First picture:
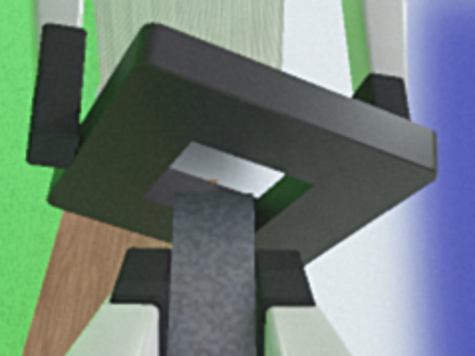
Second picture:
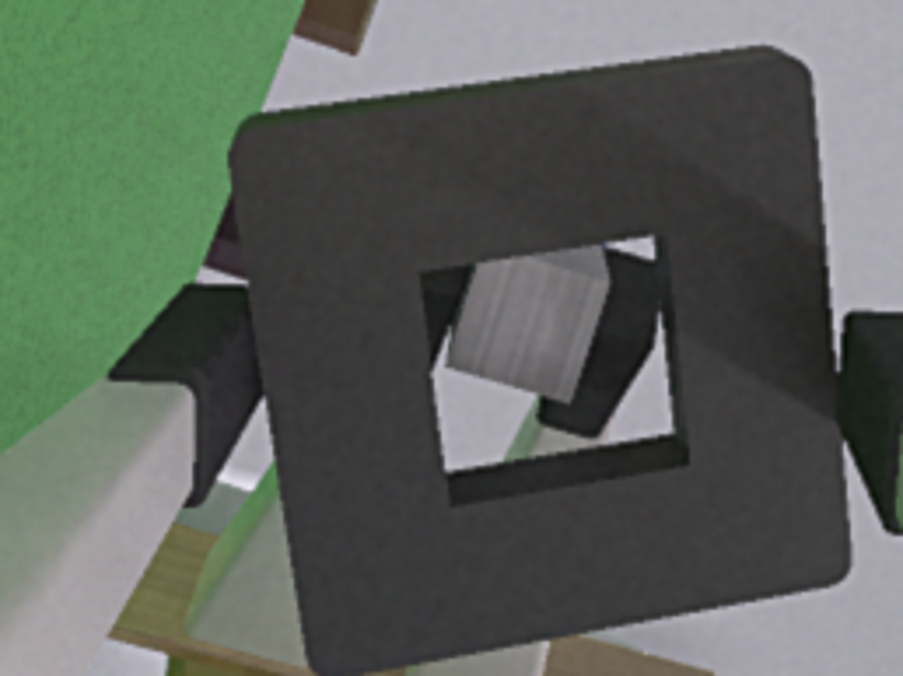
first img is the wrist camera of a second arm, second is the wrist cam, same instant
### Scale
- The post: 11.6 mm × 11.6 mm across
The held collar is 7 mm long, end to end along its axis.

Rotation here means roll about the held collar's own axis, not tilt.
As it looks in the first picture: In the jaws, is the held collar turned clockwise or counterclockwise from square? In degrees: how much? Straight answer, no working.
clockwise, 9 degrees

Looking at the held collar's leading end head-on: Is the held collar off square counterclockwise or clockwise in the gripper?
clockwise

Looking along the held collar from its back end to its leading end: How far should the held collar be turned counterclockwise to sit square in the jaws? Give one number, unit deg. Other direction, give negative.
-9
